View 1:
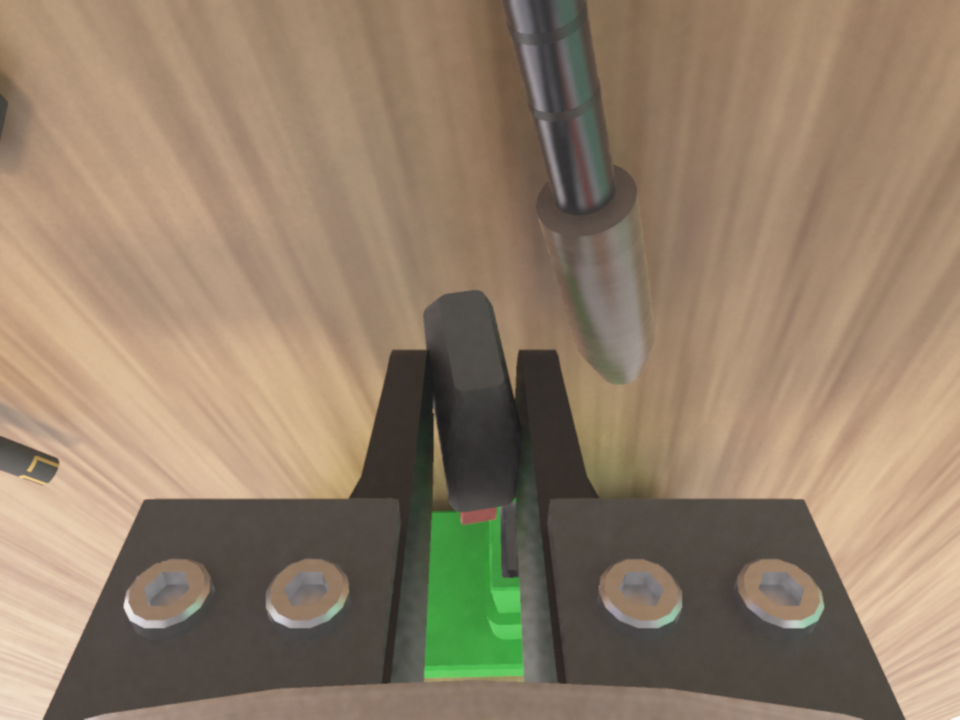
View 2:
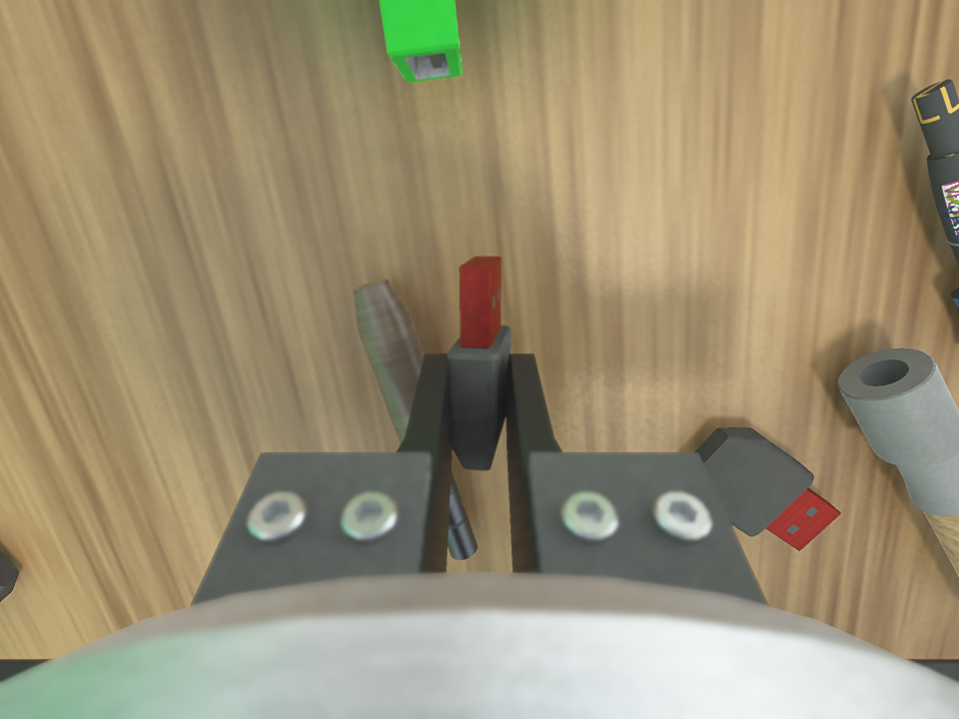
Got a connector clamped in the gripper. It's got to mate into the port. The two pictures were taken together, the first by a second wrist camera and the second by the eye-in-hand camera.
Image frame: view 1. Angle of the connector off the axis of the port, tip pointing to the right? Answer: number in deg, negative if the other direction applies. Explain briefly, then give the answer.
Tip at (471, 479)
30 mm back along its center line: (470, 352)
If it were straight, that would be at (434, 351)
The difference has a component of 34.4 px to the right
At about 10.28 px/mm, that's 34.4 / 10.28 = 3.3 mm
Its tail end leans asin(3.3 / 30) = 6° that way, so its tip points to the left
Final answer: -6
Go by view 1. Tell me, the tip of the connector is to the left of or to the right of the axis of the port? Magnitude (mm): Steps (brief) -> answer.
Tip at (471, 479), port at (516, 538)
Gap along the axis ≈ 26.4 mm
Pushed straight in, it lands at (490, 548)
Its miss has a component of 27.0 px to the left
Scale that way ≈ 6.24 px/mm
Offset = 27.0 / 6.24 = 4.3 mm
Final answer: left, 4.3 mm
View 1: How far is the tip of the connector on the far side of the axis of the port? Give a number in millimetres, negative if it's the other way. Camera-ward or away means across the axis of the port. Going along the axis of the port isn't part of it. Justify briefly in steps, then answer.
View 1: tip at (471, 479), port at (516, 538)
View 2: tip at (481, 260), port at (429, 67)
Let g be the gap along the axis, d the offset away from view 1's camera, and s the offset to the right in view 1
s ≈ -4.3 mm
In view 1 it looks 8.5 mm out along the axis: 0.35 g + 0.94 d + 0.05 s = 8.5
In view 2 it looks 25.4 mm out along the axis: 0.98 g + 0.2 d + 0.06 s = 25.4
Solving: g = 26.3 mm, d = -0.5 mm
Final answer: -0.5
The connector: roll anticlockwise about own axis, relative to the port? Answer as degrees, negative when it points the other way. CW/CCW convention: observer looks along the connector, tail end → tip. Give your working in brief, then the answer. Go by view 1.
Across its tip, its midline runs from (454, 482) to (488, 476)
Matched to the port, that would run from (454, 479) to (488, 479)
So it's rolled about 10° anticlockwise
Final answer: +10
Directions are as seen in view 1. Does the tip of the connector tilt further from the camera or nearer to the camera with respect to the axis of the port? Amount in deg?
further, 2 degrees
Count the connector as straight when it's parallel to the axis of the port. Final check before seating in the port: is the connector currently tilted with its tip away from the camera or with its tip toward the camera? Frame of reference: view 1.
It is tilted with its tip 2° away from the camera.
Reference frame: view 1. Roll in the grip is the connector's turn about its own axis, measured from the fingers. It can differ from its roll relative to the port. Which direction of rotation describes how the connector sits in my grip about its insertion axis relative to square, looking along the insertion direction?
Counterclockwise
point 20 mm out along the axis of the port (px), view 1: (506, 487)
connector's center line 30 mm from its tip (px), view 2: (481, 440)
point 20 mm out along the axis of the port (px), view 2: (449, 219)
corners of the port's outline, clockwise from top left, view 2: (404, 58), (444, 52), (450, 75), (416, 79)
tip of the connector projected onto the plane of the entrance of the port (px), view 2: (459, 60)
